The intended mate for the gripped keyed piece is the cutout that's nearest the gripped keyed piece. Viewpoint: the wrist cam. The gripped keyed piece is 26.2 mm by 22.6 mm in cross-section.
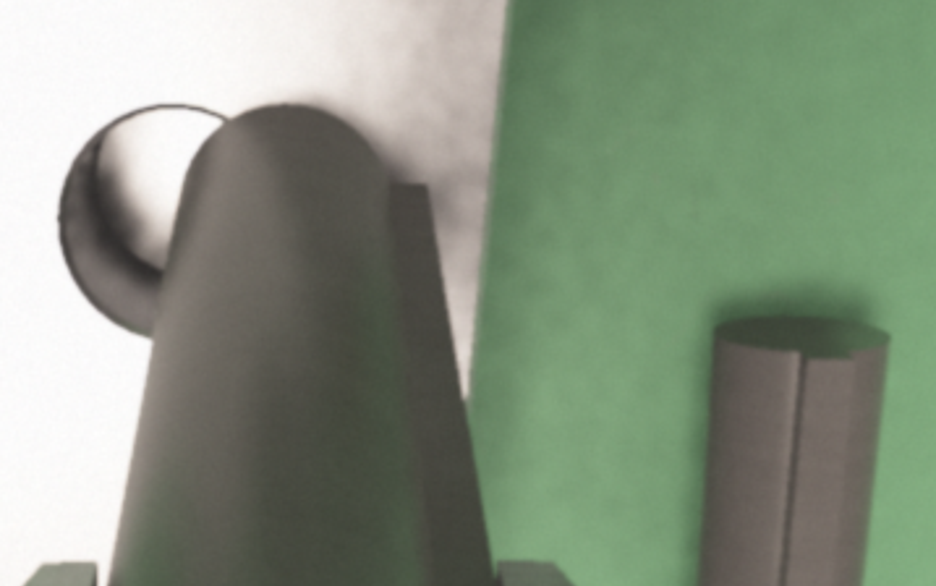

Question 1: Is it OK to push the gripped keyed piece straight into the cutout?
Not yet. Tilt the gripped keyed piece's back end 9.7° toward the top of the picture, pivoting on its tip. Turn it 3.7° clockwise, as seen from its back end. Move the gripped keyed piece 0.012 m to the left and 0.002 m toward the bottom of the picture. Then slide it straight in.

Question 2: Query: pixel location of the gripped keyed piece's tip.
(284, 210)

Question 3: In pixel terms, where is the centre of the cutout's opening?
(175, 226)

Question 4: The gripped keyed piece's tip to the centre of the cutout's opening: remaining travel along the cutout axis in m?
Hard to tell when looking along the axis: about 0.000 to 0.012 m. A look from the side would help.

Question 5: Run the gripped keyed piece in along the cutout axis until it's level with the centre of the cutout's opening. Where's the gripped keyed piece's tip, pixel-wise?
(284, 208)
